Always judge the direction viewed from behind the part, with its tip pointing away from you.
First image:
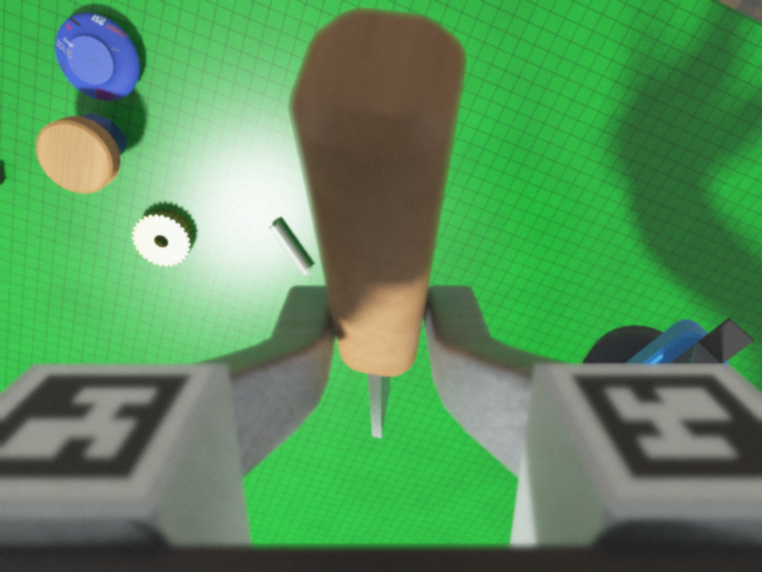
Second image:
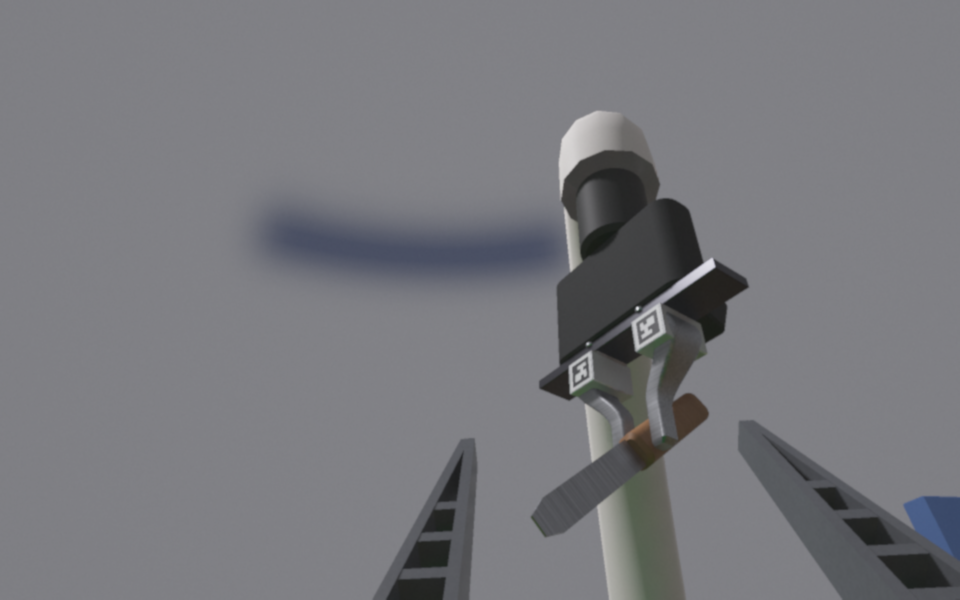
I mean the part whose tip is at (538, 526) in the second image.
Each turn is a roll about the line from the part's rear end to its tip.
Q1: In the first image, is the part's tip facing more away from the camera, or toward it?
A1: away
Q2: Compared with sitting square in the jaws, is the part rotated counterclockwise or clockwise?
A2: clockwise
